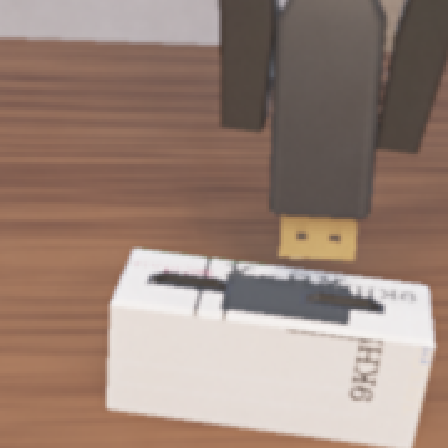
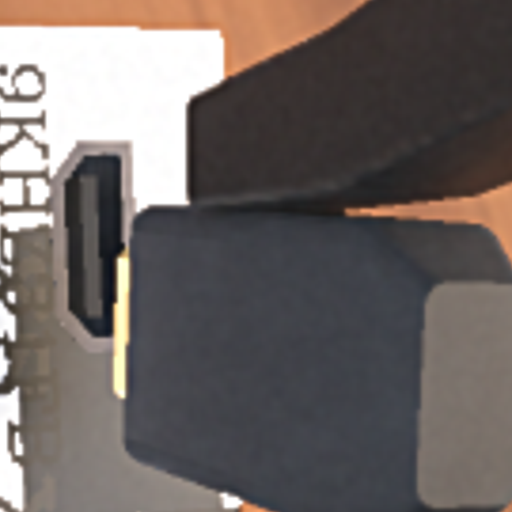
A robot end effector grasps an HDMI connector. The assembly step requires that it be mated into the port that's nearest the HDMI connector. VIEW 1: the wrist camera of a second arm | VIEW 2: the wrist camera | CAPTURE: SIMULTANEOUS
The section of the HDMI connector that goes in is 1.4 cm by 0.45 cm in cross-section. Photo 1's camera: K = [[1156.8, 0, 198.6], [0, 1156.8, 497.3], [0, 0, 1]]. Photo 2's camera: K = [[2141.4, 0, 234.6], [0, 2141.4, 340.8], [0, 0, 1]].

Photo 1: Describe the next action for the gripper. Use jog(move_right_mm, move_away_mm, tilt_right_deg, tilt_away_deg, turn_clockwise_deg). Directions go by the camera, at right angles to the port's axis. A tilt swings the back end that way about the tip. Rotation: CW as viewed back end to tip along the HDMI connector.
jog(6.2, 0.0, 5, -2, -3)
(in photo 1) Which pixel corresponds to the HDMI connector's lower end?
[317, 254]
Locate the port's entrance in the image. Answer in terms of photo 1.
[342, 301]
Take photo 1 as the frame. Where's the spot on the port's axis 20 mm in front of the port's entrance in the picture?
[359, 203]
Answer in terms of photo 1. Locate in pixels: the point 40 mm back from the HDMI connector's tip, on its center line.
[330, 33]
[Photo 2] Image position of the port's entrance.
[95, 246]
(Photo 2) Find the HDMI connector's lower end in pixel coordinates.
[142, 323]
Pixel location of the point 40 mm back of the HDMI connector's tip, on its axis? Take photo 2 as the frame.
[400, 379]
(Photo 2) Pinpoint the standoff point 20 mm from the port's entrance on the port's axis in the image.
[206, 234]
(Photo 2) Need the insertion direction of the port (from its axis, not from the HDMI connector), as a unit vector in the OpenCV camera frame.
[-0.45, 0.00, 0.89]
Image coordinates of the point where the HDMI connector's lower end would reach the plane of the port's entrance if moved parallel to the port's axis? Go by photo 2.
[96, 323]
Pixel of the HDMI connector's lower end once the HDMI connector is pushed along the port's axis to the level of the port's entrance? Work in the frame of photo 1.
[311, 296]
